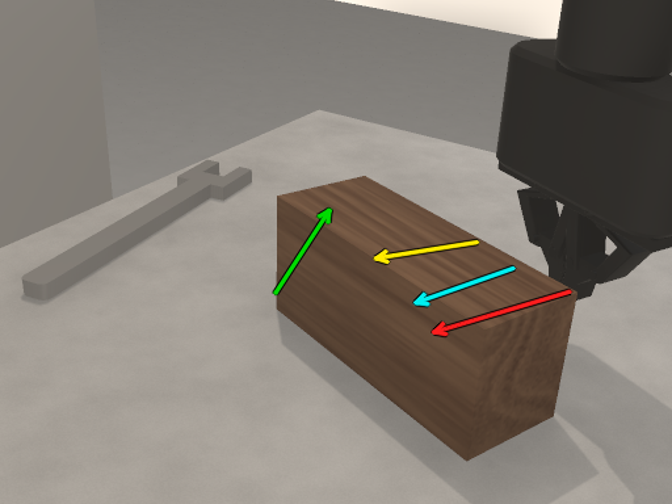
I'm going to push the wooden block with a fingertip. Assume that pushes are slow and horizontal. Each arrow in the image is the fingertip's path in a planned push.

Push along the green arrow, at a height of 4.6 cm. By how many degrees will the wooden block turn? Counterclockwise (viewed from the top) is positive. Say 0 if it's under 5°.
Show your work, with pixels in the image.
The push goes from (275, 292) to (329, 210).
In the image, it goes mostly up.
The center of mass is at (409, 301). Projected to the push's height, it's at (412, 275).
The push's line passes left of the center of mass.
Pushing up, left of the center of mass, turns it clockwise.
Answer: -25
